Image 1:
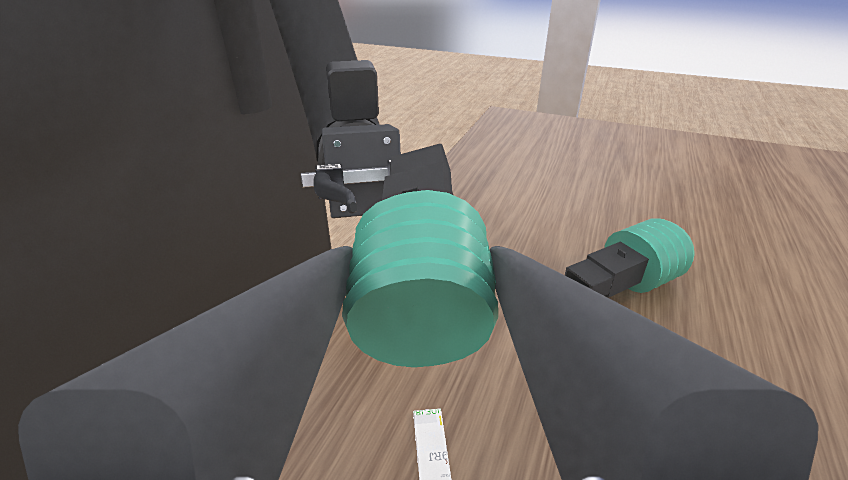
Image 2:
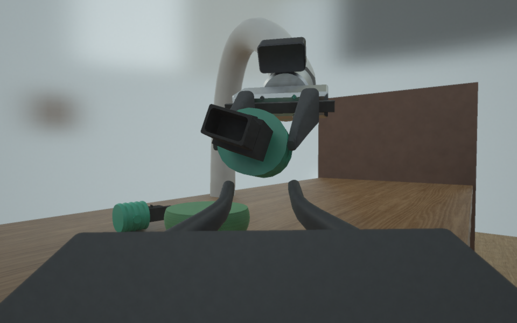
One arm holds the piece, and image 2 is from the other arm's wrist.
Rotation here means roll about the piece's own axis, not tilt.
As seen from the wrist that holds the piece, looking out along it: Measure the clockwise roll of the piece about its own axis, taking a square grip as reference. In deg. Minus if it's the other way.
-17
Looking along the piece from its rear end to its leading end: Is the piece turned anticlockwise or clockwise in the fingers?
Anticlockwise
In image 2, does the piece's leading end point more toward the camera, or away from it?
Toward
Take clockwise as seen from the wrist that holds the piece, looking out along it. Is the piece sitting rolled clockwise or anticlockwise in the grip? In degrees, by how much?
Anticlockwise, 17°
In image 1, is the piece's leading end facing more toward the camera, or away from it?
Away
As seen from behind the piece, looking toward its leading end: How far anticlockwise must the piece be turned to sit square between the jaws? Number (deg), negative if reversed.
-17
